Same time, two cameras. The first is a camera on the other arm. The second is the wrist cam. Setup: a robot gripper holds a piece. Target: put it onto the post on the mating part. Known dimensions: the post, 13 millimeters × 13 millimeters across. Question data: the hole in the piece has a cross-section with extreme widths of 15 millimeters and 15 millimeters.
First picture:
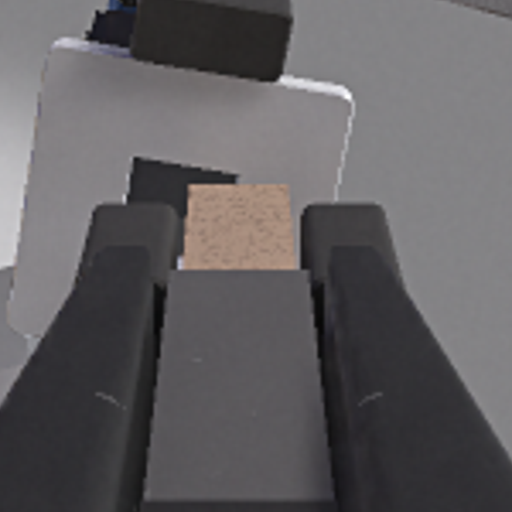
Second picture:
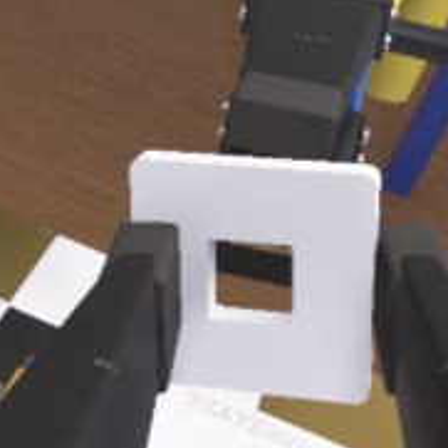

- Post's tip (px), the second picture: (268, 221)
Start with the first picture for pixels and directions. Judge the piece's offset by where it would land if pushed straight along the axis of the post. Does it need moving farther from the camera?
No.
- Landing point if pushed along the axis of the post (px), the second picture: (258, 264)
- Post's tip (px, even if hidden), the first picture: (238, 224)
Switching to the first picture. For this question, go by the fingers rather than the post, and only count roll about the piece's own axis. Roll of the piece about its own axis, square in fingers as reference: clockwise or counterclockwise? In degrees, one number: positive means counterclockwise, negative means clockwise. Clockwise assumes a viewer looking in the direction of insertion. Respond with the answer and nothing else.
0
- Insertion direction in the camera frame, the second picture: [0.08, -0.29, 0.95]
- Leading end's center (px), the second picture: (256, 271)
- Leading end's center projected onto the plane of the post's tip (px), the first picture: (175, 226)
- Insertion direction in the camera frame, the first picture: [0.00, 0.31, -0.95]
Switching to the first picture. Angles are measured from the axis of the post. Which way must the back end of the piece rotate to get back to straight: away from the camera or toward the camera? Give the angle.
Toward the camera, 6°
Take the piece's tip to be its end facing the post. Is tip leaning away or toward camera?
toward
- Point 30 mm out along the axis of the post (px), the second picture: (247, 295)
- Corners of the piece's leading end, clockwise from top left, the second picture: (139, 149), (380, 165), (370, 390), (145, 366)
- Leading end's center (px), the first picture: (176, 217)
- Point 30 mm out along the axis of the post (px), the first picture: (238, 147)
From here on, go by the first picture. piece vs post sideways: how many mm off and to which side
8.5 mm, left
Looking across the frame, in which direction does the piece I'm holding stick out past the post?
To the left.
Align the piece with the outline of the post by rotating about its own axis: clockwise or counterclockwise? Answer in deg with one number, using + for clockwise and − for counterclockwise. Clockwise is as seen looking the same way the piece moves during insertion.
10
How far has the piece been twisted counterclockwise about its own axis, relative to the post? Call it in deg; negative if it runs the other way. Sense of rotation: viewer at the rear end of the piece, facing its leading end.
10
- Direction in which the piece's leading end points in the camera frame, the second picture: [0.18, -0.26, 0.95]
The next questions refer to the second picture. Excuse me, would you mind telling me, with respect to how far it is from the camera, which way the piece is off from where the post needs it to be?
Too far from the camera
